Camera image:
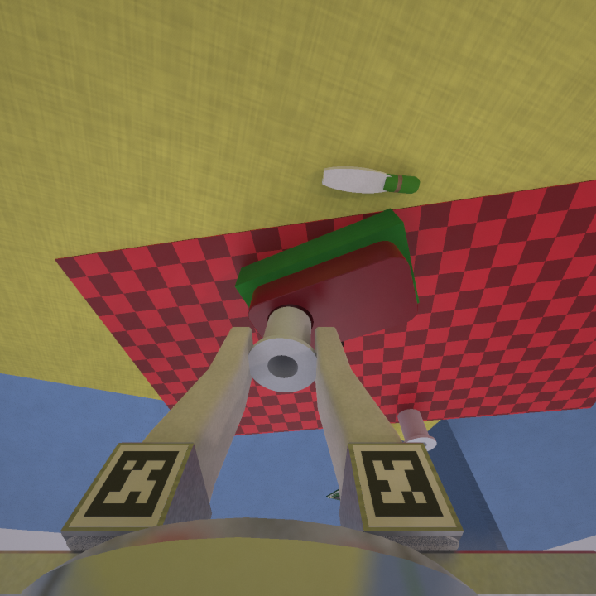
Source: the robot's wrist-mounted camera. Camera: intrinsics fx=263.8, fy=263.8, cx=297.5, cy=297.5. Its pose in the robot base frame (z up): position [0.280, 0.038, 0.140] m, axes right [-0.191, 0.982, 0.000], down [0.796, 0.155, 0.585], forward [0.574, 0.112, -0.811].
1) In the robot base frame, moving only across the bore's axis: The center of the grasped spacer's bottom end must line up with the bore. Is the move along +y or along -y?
+y

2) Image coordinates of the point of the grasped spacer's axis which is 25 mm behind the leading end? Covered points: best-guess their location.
(283, 361)

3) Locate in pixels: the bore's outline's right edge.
(313, 323)

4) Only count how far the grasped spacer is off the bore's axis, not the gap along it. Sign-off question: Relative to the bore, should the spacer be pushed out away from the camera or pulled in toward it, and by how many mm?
Out away from the camera, 3.5 mm

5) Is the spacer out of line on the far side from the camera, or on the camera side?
On the camera side, 3.5 mm.

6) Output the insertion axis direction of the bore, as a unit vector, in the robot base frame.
[0.00, 0.00, -1.00]

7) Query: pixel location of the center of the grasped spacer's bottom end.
(289, 325)

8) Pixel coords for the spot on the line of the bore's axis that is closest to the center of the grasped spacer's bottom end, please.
(289, 330)

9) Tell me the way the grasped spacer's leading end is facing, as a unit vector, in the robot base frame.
[0.09, 0.09, -0.99]

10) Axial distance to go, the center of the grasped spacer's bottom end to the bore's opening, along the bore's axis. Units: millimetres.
5.9 mm

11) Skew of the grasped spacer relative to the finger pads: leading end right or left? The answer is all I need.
Right

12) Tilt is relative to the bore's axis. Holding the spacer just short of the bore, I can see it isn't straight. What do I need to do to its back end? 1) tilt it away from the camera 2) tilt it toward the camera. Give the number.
1

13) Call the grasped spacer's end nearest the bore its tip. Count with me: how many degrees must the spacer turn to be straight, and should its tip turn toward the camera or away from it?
6 degrees, toward the camera.

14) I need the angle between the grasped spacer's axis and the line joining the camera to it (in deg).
36 degrees

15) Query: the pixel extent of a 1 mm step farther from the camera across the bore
1.5

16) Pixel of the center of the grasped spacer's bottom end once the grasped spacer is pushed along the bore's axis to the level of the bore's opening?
(289, 317)
